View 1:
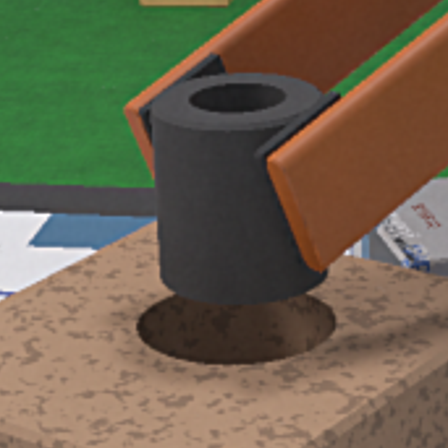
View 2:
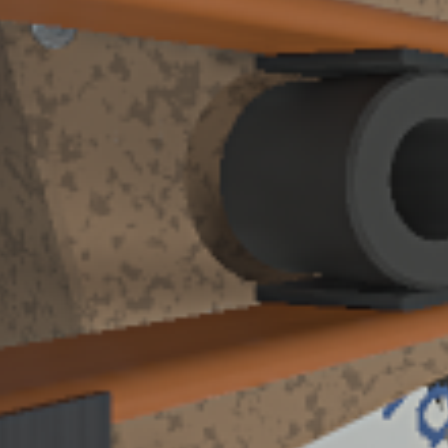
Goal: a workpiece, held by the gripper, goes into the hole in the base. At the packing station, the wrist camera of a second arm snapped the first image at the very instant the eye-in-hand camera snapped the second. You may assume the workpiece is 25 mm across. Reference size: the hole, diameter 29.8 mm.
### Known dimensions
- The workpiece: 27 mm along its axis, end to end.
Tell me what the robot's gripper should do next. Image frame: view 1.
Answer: It's lined up and straight, so push it straight in.
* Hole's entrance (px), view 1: (236, 322)
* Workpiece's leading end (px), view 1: (244, 271)
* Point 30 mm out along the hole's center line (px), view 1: (229, 132)
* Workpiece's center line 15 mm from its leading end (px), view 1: (240, 176)
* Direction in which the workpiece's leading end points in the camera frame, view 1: [0.07, 0.92, 0.38]
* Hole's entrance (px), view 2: (281, 176)
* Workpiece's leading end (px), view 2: (303, 176)
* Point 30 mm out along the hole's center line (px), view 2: (422, 178)
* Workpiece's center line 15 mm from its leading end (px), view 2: (373, 178)
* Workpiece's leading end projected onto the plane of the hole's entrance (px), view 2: (270, 176)
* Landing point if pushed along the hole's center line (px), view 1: (245, 319)
